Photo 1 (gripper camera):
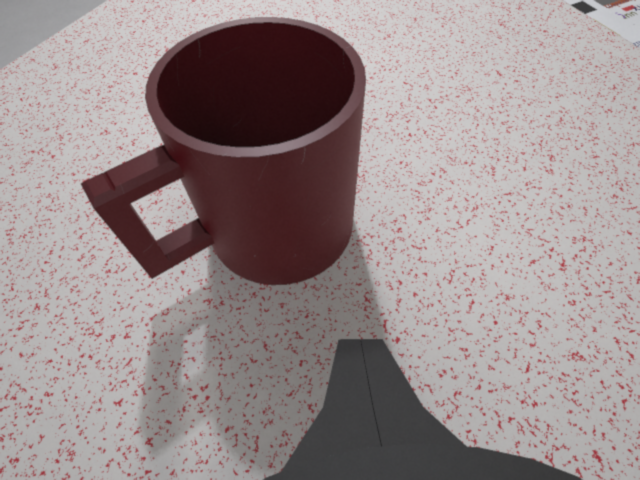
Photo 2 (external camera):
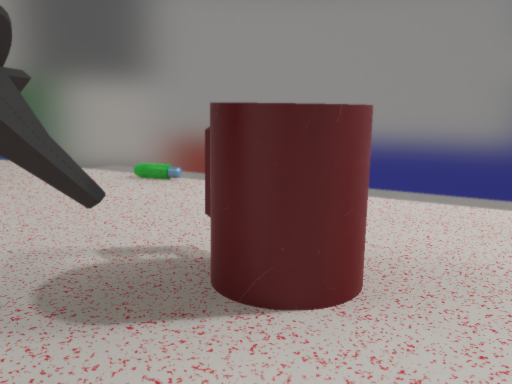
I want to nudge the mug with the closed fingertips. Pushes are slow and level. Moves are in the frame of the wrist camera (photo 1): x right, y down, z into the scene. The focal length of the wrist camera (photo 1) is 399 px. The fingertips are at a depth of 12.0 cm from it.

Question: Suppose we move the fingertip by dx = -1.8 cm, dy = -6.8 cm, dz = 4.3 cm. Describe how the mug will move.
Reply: It slides, and turns counterclockwise by about 30° (seen from above).

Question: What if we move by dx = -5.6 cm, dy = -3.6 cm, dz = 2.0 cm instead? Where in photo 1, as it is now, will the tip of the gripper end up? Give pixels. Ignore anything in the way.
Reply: [194, 227]

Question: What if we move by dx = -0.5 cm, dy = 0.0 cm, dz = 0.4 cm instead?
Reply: [343, 341]

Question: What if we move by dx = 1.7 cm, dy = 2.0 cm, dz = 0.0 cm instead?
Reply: [417, 410]

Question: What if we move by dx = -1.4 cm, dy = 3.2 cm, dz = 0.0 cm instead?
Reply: [313, 452]

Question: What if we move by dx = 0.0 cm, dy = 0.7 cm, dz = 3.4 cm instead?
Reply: [351, 339]
